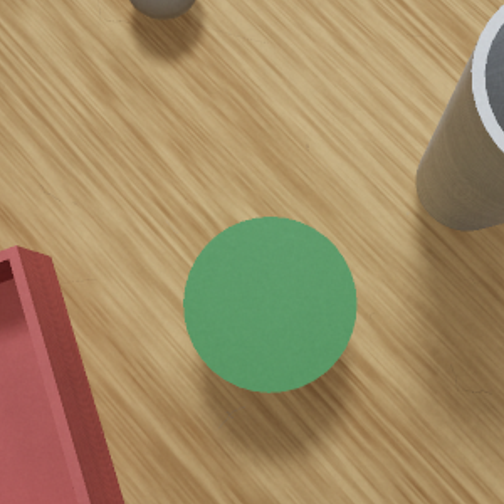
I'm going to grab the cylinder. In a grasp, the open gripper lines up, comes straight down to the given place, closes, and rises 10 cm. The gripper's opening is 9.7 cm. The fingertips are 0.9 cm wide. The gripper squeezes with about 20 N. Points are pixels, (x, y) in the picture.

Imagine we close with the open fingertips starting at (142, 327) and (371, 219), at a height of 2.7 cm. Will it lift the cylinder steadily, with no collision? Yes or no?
Yes
